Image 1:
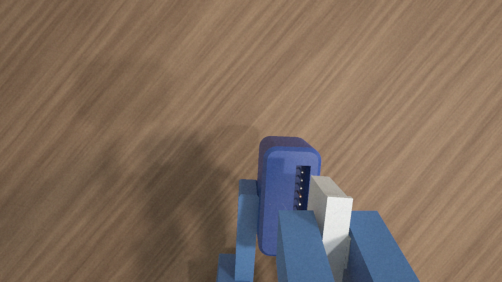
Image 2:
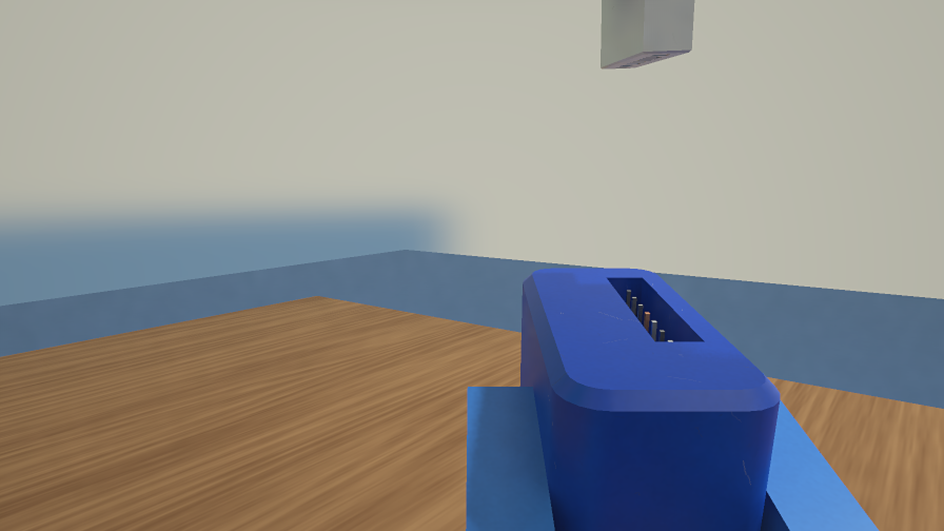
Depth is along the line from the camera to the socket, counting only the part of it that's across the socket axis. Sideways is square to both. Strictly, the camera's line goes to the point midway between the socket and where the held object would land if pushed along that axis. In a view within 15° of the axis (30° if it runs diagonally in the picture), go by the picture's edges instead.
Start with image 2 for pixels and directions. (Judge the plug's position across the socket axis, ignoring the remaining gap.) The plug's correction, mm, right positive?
4.5 mm
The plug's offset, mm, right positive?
-4.5 mm
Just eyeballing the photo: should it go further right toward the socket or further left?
It should go further right.
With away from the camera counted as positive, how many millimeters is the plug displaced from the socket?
5.3 mm
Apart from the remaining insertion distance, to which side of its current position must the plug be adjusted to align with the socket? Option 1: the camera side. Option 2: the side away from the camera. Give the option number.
1
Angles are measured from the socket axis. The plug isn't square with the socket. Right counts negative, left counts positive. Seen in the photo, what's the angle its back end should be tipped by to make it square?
-2°
